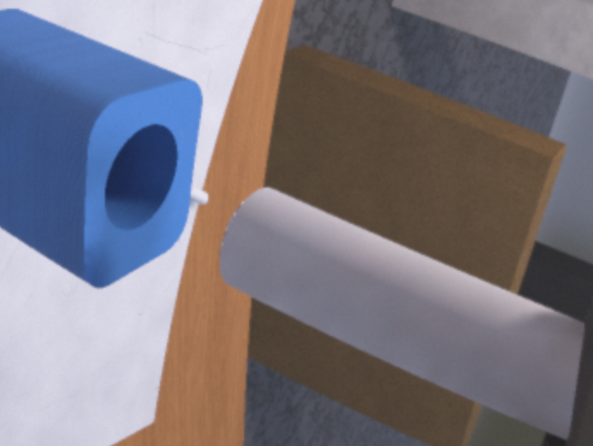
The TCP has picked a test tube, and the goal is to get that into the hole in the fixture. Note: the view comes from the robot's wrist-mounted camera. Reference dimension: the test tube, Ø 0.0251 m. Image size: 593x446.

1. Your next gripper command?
Shift the test tube 1.3 mm toward the top of the picture. Then slide it straight in.

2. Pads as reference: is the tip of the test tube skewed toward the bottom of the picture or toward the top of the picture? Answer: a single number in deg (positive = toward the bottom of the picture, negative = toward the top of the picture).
-2

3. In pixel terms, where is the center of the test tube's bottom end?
(247, 235)

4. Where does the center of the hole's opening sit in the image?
(142, 177)

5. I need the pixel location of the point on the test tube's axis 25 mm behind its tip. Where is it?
(334, 276)

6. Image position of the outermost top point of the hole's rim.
(166, 127)

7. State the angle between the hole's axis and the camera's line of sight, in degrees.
53

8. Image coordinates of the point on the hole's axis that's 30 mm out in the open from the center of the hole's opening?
(229, 220)

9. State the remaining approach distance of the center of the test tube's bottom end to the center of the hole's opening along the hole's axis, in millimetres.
36.2 mm

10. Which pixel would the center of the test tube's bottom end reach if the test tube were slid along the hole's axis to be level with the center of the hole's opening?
(141, 183)

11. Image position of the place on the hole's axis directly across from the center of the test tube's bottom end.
(249, 230)
